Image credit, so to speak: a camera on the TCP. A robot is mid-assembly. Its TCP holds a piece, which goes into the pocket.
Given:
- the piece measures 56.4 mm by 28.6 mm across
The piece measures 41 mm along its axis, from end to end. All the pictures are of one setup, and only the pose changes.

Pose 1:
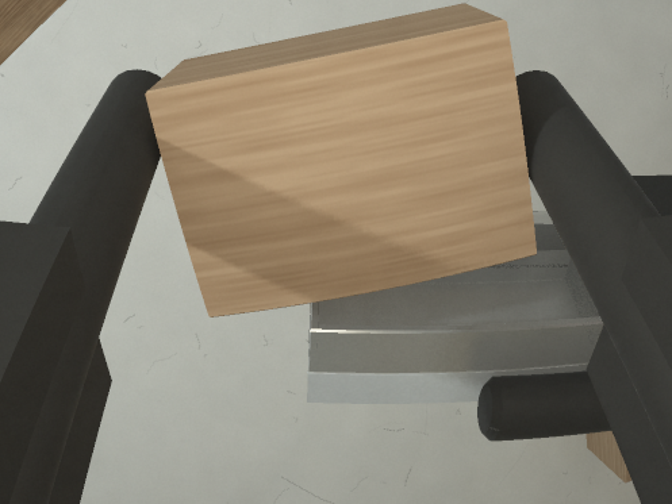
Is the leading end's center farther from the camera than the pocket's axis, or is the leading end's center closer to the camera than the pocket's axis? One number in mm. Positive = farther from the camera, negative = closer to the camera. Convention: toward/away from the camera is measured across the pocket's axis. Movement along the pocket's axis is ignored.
-16

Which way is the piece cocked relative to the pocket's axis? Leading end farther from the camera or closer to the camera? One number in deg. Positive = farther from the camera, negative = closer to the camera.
-11

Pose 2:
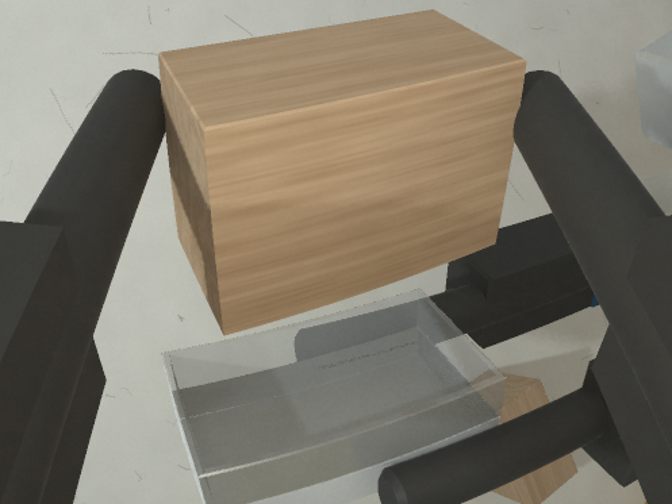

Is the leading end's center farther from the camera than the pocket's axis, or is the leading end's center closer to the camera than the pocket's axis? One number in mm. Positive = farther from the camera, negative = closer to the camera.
+3

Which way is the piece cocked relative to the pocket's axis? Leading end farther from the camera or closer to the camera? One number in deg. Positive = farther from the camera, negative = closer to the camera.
+7

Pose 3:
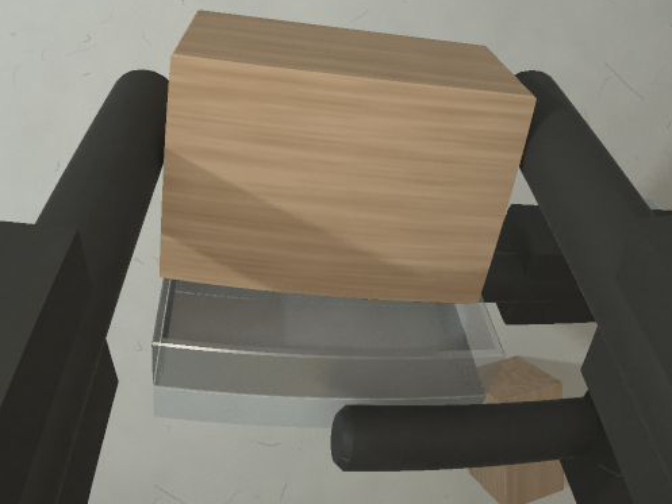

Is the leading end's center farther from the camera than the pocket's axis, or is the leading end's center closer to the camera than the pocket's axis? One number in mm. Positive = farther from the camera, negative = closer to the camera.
-3

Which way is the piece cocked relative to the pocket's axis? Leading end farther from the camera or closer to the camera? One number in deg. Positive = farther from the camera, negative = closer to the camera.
-5

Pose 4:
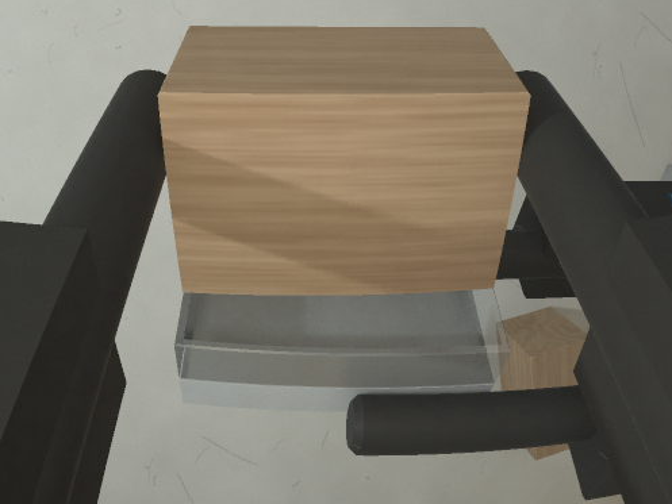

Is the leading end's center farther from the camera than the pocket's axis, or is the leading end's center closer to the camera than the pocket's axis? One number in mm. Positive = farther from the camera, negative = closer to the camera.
-4

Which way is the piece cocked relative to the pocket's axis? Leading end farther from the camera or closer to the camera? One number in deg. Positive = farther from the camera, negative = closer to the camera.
-6
